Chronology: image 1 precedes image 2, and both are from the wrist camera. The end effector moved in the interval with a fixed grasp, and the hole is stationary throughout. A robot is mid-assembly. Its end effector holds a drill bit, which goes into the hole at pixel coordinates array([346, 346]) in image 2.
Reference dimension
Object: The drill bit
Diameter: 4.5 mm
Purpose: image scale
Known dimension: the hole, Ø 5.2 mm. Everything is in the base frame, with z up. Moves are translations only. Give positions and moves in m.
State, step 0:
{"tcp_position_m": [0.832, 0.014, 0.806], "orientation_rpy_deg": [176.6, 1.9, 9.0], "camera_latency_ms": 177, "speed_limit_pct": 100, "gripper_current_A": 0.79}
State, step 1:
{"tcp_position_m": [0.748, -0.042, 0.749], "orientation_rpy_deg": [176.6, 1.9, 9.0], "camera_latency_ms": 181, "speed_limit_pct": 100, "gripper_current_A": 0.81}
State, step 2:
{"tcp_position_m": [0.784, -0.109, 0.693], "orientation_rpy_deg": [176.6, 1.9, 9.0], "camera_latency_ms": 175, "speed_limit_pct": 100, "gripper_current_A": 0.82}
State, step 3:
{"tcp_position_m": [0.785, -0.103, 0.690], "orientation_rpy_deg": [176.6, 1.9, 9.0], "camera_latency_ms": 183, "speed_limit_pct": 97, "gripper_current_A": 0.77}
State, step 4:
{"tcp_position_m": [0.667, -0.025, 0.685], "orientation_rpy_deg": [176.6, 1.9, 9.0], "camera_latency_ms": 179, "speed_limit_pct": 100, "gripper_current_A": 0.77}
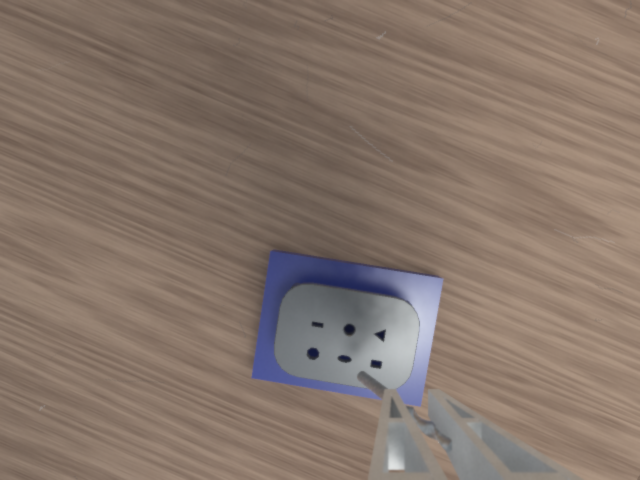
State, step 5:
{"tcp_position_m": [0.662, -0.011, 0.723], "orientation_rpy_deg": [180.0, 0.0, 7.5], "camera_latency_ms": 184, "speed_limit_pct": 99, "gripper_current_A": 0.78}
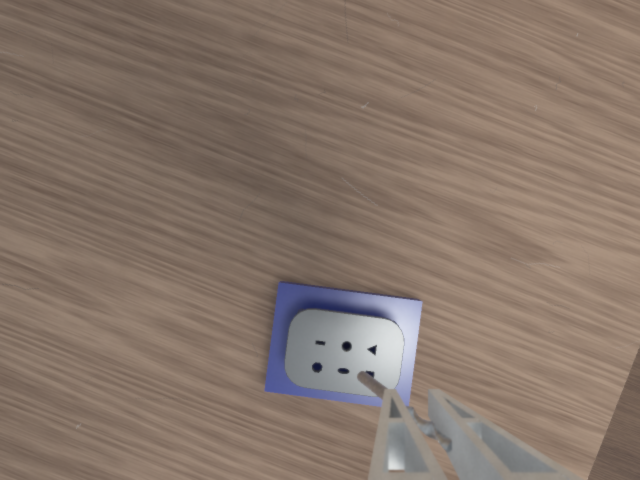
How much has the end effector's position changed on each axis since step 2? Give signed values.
[-0.122, 0.098, 0.030]
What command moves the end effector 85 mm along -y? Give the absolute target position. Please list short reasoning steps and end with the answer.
Now at [0.662, -0.011, 0.723]
Move by [0.000, -0.085, 0.000]
x: 0.662 + 0.000 = 0.662
y: -0.011 - 0.085 = -0.096
z: 0.723 + 0.000 = 0.723
Answer: [0.662, -0.096, 0.723]
